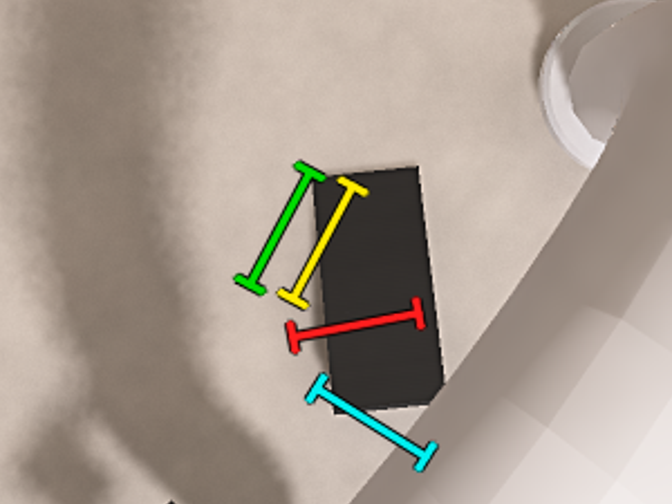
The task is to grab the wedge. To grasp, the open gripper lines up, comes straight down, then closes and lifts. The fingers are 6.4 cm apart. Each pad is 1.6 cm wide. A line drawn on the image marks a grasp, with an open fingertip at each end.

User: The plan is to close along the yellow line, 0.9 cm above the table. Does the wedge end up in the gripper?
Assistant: No.
